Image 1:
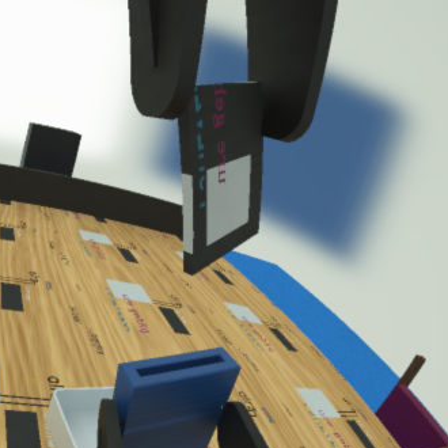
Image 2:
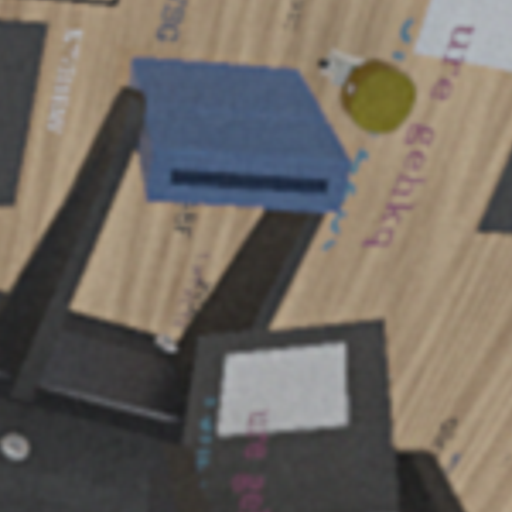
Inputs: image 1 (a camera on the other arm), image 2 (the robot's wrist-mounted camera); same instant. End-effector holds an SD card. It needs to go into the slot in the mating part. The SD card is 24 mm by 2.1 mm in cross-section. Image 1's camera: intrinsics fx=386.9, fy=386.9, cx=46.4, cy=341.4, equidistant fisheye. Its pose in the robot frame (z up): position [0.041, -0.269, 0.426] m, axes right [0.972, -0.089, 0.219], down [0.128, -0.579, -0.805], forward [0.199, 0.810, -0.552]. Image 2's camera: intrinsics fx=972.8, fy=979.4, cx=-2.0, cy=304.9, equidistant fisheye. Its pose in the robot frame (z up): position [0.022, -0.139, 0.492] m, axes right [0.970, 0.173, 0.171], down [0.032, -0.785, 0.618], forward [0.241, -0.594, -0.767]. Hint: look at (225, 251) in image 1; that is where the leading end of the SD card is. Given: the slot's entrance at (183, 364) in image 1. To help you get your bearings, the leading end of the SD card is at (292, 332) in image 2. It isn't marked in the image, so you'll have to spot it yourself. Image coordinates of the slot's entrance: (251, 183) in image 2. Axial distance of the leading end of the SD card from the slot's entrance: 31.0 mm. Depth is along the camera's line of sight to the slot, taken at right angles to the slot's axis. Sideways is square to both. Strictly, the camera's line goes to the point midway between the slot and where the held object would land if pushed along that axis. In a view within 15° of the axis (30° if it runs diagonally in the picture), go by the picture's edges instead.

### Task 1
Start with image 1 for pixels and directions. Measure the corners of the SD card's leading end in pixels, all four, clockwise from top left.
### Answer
(183, 272), (250, 230), (258, 233), (192, 276)

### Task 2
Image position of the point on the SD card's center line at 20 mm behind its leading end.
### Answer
(227, 151)

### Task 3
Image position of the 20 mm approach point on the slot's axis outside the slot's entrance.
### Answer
(202, 291)

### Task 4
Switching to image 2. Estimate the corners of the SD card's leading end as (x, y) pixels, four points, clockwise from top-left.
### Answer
(198, 335), (384, 316), (386, 329), (201, 348)

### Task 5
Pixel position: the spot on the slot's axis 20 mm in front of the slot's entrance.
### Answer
(278, 258)

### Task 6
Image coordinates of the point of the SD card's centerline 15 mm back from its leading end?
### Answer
(289, 415)

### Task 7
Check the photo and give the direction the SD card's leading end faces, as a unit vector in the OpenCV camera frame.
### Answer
[0.25, -0.60, 0.76]

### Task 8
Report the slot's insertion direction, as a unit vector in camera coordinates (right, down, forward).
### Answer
[0.03, -0.60, 0.80]

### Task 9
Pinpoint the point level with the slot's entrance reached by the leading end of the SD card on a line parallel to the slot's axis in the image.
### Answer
(248, 205)

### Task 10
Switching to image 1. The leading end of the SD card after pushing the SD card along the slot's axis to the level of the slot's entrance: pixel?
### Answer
(192, 374)

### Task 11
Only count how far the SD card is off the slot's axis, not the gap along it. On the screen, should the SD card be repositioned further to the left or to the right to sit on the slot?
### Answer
It should be repositioned further to the left.

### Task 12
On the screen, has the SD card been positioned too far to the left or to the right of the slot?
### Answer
It has been positioned too far to the right.

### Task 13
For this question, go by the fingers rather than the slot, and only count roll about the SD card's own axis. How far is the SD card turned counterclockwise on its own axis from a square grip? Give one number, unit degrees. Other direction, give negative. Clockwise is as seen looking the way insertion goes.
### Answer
20

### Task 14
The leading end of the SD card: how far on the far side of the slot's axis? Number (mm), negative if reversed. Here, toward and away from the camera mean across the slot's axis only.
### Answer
-2.7

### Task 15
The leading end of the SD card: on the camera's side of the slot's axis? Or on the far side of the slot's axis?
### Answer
camera's side

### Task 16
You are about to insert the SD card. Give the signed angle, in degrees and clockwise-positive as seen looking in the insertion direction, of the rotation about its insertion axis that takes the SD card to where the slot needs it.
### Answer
+20°

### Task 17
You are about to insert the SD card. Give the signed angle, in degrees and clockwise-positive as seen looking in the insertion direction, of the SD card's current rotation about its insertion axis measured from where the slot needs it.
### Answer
-20°

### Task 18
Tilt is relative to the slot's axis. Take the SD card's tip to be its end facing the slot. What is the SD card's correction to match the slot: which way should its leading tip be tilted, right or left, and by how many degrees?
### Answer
Left, 8 degrees

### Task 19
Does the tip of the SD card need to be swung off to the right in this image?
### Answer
No.

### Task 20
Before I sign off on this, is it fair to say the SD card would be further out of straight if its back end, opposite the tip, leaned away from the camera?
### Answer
No
